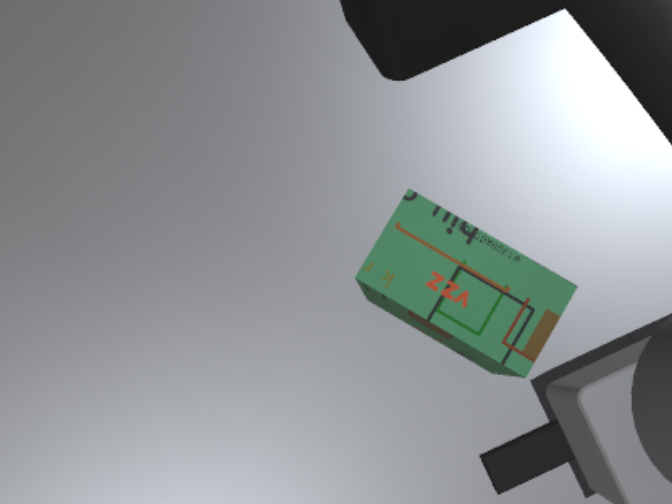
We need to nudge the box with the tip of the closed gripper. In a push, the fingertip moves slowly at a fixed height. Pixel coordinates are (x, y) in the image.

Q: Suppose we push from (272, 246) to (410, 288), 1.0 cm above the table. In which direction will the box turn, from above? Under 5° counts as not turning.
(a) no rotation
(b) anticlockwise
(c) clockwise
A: a
